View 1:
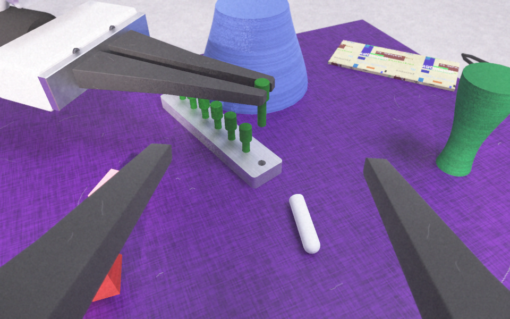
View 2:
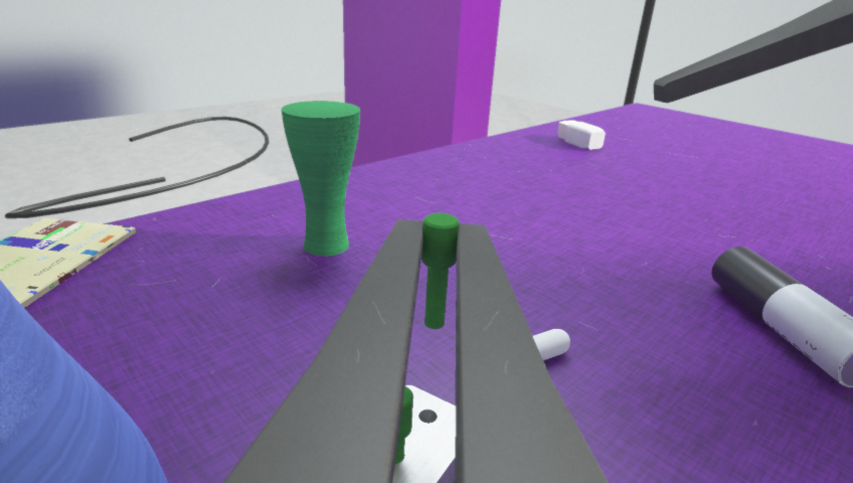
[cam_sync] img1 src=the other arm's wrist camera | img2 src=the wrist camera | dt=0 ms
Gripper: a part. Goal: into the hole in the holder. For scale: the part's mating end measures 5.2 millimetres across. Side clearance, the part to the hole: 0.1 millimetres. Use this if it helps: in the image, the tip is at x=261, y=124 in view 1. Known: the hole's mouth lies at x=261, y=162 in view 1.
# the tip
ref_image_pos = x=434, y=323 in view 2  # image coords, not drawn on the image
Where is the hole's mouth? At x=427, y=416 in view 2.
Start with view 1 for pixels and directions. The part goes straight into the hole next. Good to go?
Yes. It's lined up and straight, so slide it straight in.
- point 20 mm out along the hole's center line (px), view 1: x=261, y=139
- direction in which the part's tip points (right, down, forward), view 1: [0.01, 0.73, 0.68]
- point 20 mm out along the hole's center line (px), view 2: x=431, y=360
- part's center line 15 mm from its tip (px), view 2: x=437, y=273
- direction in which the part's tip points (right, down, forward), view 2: [-0.05, 0.90, 0.43]
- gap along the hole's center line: 32.3 mm
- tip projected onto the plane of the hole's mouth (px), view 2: x=428, y=416
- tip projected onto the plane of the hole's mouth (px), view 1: x=261, y=162

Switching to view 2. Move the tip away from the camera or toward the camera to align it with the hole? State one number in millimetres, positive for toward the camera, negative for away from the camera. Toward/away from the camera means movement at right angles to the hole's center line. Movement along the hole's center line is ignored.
0.0

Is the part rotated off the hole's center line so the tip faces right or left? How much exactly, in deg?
0°
